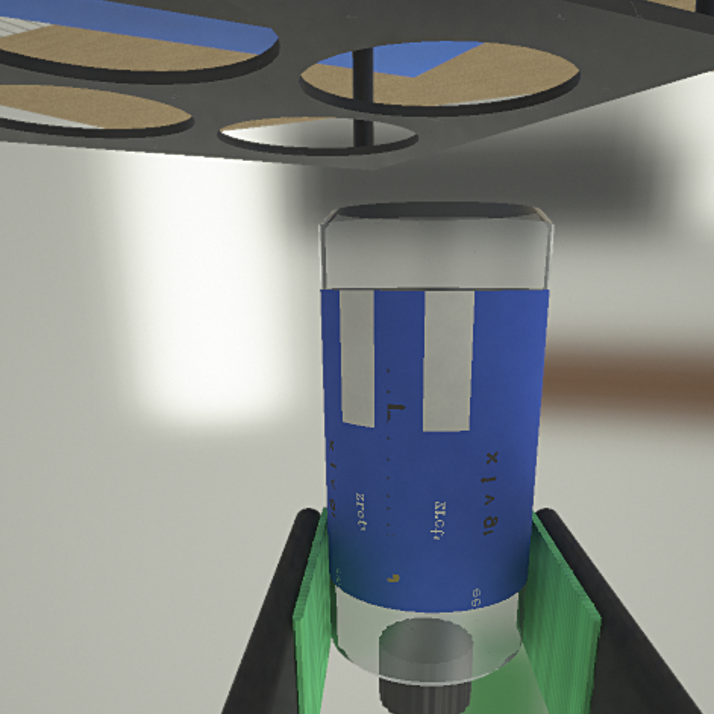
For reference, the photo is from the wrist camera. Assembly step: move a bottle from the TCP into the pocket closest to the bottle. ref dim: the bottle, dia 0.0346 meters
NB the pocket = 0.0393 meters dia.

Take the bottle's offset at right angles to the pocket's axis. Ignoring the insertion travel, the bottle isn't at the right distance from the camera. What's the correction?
Move it farther from the camera.
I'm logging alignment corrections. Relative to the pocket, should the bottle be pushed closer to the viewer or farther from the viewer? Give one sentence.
It should be pushed farther from the viewer.
